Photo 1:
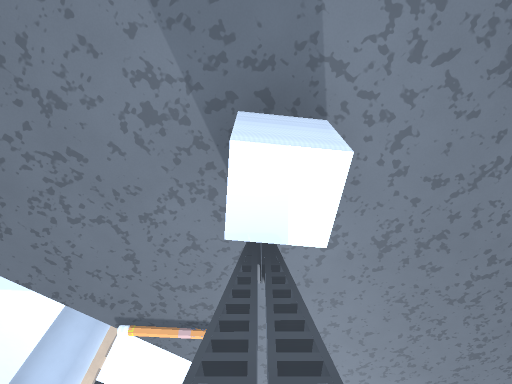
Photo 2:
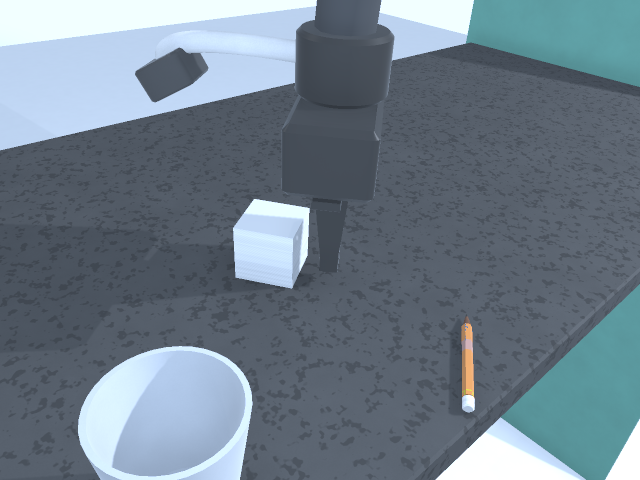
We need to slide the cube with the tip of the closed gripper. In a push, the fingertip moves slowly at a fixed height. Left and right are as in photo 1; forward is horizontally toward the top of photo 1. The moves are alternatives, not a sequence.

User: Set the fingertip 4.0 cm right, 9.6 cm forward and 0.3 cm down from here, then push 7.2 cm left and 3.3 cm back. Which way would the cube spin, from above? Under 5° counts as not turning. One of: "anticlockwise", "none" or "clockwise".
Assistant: anticlockwise

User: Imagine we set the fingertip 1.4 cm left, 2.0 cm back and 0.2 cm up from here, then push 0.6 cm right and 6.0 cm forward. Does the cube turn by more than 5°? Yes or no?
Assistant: Yes

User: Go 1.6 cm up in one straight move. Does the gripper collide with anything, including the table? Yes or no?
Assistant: No

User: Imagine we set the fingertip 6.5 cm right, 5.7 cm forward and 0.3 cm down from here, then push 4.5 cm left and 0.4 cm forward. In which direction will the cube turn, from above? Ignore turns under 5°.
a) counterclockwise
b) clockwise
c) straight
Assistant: a

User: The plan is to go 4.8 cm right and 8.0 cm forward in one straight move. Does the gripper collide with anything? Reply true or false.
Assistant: true

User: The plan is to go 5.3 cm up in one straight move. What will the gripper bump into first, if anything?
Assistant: Nothing

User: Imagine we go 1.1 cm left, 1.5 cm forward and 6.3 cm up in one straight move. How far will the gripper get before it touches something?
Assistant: All the way

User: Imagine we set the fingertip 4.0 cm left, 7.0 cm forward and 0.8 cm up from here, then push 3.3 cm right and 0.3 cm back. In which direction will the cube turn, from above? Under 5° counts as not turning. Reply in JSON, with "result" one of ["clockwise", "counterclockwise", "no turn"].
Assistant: {"result": "clockwise"}
